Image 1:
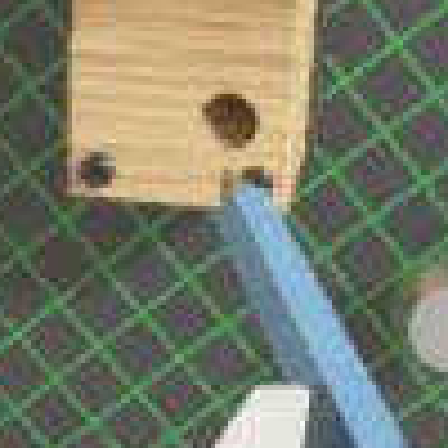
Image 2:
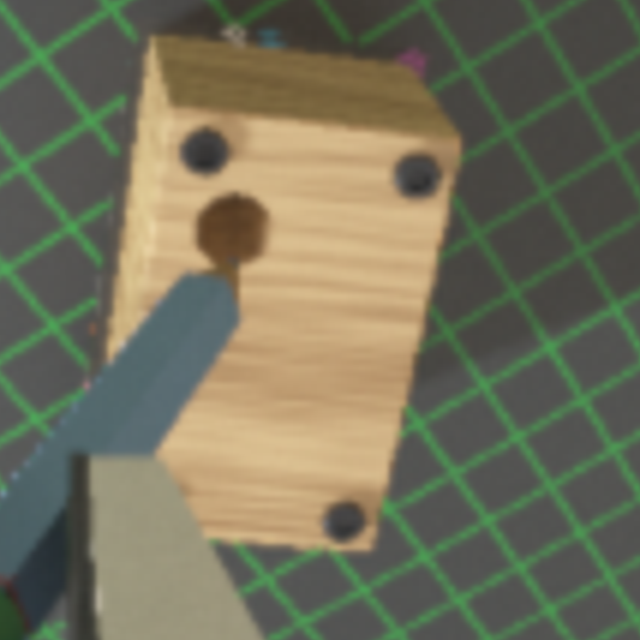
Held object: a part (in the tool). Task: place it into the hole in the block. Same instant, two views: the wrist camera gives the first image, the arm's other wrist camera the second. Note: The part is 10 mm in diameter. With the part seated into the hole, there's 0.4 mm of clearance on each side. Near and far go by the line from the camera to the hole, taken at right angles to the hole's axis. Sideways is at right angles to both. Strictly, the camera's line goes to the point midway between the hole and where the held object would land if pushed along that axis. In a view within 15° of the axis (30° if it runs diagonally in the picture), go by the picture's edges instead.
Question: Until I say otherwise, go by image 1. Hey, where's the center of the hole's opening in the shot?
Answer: (228, 122)
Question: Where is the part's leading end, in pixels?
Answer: (224, 170)
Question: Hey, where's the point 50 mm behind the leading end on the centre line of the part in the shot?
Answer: (297, 318)
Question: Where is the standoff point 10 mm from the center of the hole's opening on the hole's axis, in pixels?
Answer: (219, 140)
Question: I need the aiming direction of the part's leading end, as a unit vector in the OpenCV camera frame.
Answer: [-0.32, -0.47, 0.82]
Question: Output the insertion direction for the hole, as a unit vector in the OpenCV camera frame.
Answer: [0.01, -0.44, 0.90]
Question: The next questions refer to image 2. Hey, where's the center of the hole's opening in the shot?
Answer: (233, 230)
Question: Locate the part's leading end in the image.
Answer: (234, 263)
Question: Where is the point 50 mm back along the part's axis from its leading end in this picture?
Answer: (121, 419)
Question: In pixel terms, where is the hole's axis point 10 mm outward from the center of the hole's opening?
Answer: (241, 259)
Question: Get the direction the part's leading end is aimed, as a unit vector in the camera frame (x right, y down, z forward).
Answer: [0.33, -0.35, 0.88]
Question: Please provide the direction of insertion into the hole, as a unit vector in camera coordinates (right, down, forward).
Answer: [0.01, -0.44, 0.90]
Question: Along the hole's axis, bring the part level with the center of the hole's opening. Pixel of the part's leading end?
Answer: (220, 211)
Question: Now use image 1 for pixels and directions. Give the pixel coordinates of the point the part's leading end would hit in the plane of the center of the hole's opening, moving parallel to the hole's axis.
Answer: (239, 136)
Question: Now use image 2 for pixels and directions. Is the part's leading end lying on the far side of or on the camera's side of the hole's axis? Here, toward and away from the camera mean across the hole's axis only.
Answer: camera's side
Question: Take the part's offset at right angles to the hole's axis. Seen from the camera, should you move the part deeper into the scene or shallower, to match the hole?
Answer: Deeper
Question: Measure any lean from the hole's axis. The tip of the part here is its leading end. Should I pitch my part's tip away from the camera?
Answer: No.
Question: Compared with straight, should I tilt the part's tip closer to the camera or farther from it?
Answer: Closer to the camera.
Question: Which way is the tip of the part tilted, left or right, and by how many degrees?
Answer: Right, 16.9 degrees
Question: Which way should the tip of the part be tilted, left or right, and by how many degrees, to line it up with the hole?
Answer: Left, 16.9 degrees
